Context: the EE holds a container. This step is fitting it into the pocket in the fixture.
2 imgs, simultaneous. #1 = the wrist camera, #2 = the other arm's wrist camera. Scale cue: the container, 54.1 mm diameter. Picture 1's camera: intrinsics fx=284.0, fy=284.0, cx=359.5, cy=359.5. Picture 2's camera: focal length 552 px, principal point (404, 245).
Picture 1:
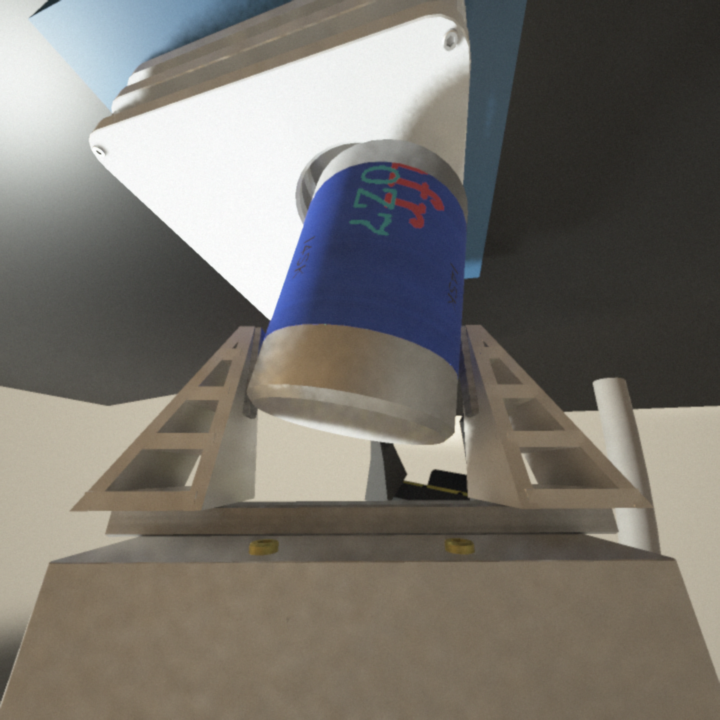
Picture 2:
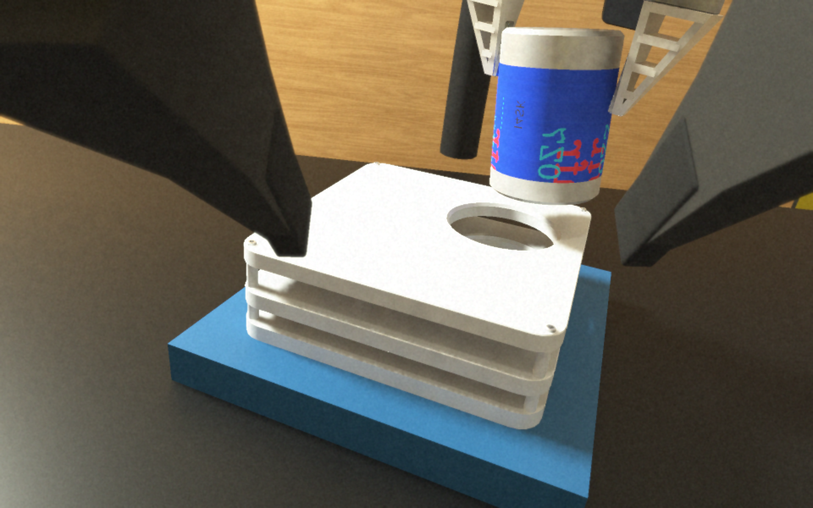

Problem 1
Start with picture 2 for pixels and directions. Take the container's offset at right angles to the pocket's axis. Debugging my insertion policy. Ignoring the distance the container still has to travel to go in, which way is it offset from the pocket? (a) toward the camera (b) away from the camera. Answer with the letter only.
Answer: b
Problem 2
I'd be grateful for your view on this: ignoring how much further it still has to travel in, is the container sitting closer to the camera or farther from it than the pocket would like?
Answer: farther
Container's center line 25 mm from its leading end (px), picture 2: (548, 140)
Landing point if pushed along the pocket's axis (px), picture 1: (391, 181)
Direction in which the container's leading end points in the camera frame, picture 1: [0.18, -0.91, 0.36]
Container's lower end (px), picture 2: (542, 189)
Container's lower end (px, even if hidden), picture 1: (389, 216)
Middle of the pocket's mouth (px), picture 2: (503, 224)
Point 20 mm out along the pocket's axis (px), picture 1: (358, 248)
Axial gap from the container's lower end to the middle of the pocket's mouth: 18.8 mm
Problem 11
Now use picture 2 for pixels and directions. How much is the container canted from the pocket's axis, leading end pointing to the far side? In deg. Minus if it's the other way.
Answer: -2
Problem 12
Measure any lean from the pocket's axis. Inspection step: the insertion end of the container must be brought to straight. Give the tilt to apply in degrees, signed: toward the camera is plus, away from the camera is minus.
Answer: -2°
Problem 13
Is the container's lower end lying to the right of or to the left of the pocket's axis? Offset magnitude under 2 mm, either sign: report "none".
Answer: Right
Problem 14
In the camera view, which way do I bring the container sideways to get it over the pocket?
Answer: To the left
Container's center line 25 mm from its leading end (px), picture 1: (378, 271)
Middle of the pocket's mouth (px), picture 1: (362, 213)
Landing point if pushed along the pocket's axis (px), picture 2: (535, 222)
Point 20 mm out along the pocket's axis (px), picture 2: (510, 187)
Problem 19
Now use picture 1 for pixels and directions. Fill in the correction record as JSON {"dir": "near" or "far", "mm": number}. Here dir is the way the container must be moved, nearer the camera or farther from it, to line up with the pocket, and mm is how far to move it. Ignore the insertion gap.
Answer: {"dir": "far", "mm": 15.7}
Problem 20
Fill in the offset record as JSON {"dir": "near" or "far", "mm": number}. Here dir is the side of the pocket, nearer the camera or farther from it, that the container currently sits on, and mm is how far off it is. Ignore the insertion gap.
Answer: {"dir": "near", "mm": 15.7}
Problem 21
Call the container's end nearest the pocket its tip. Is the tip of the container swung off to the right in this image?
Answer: Yes.
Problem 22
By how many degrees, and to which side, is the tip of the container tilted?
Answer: 6° to the right
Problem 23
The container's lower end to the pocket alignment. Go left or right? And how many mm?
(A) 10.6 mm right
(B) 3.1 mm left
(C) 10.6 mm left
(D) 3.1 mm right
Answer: C
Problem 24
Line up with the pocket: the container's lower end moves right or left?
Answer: Left
